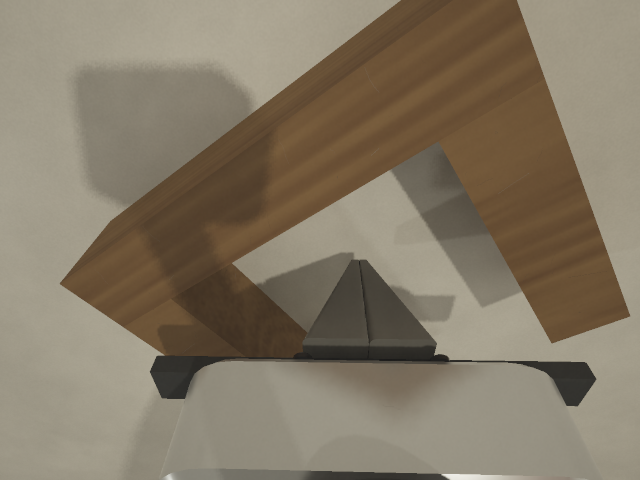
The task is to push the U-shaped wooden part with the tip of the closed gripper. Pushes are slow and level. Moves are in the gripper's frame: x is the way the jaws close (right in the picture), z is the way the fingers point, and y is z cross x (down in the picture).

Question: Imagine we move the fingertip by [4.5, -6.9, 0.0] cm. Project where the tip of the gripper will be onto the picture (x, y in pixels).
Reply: [543, 65]

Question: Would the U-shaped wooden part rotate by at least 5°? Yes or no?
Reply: Yes

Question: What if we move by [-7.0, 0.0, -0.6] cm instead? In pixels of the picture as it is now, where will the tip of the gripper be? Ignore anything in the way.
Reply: [163, 276]

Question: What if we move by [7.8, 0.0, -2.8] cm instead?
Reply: [618, 329]
